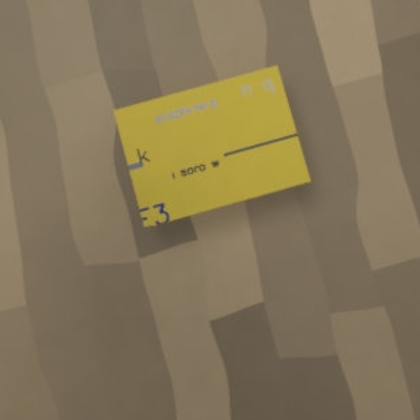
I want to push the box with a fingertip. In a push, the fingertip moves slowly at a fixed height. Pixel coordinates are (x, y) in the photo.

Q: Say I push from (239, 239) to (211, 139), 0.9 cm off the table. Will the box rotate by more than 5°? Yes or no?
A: No
